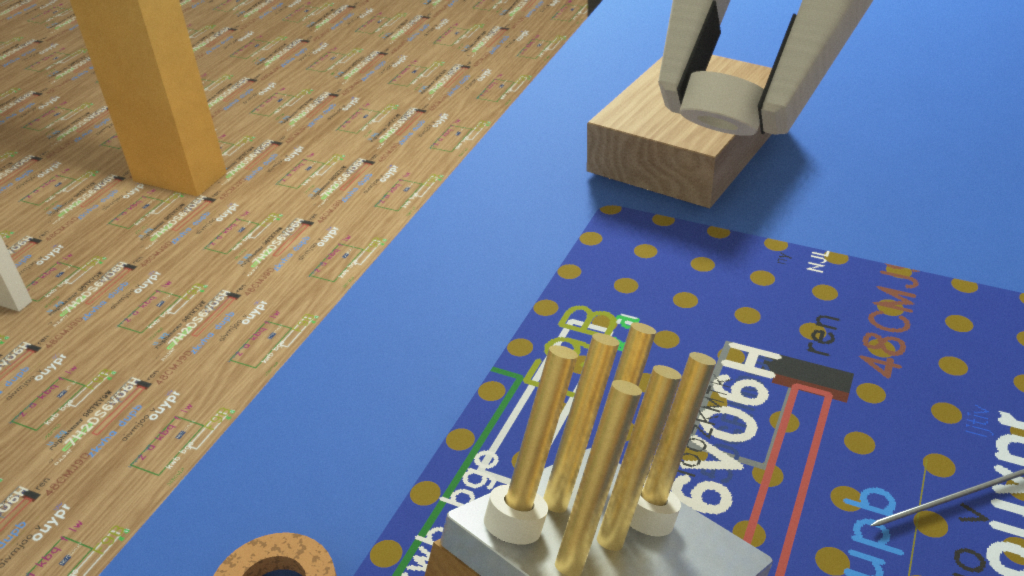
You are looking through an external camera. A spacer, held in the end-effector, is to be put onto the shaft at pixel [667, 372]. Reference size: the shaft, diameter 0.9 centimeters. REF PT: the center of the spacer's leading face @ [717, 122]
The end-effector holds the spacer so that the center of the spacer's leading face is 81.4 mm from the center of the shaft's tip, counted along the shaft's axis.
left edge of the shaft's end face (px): [653, 367]
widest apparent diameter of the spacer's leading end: 80 px
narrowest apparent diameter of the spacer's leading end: 17 px
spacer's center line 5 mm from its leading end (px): [723, 103]
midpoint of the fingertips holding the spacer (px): [720, 112]
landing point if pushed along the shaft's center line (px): [622, 412]
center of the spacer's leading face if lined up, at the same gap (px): [753, 116]
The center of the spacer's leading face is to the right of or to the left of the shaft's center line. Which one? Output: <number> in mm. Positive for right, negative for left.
-8
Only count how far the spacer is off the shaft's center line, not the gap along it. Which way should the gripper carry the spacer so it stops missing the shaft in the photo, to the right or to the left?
It should carry it to the right.
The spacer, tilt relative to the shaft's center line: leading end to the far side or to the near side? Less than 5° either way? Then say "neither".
near side
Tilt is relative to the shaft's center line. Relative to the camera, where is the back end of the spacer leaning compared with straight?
Away from the camera
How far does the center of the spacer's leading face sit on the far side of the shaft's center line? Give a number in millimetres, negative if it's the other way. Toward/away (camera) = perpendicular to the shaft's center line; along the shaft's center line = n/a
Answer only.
-39
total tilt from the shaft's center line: 19°
